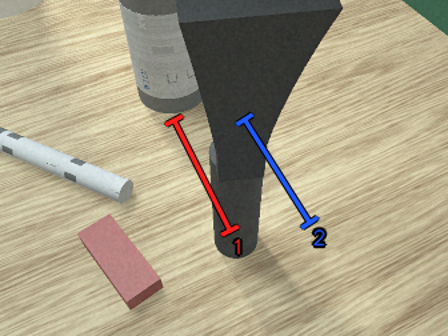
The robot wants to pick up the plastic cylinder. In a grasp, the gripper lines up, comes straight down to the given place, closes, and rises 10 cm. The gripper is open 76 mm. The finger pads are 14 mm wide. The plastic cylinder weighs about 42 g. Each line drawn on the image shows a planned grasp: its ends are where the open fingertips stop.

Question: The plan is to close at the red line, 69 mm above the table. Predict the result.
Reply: A finger catches its edge, and pushes it aside.
